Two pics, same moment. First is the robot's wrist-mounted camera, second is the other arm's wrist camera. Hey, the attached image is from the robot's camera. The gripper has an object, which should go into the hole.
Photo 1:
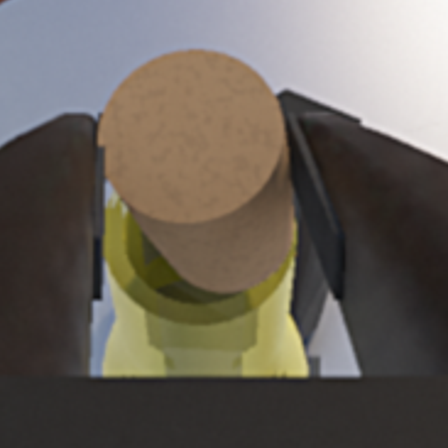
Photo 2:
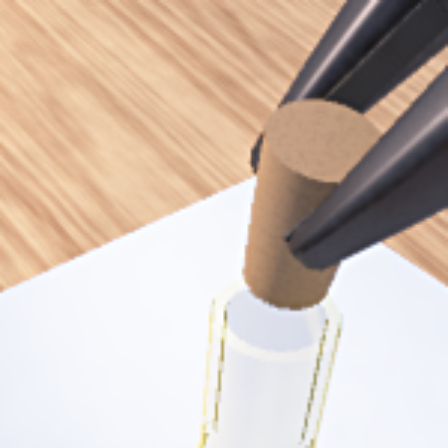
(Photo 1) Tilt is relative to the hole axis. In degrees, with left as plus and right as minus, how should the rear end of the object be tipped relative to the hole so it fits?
-8°
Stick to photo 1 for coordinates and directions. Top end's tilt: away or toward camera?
toward
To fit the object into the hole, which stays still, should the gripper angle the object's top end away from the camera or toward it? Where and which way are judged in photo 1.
Angle the top end 3 degrees away from the camera.
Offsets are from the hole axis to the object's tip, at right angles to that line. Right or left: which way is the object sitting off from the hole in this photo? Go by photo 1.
right
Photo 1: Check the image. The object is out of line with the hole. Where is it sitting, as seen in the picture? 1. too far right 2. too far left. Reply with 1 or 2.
1
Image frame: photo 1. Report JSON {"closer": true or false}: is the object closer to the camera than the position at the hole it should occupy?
{"closer": true}
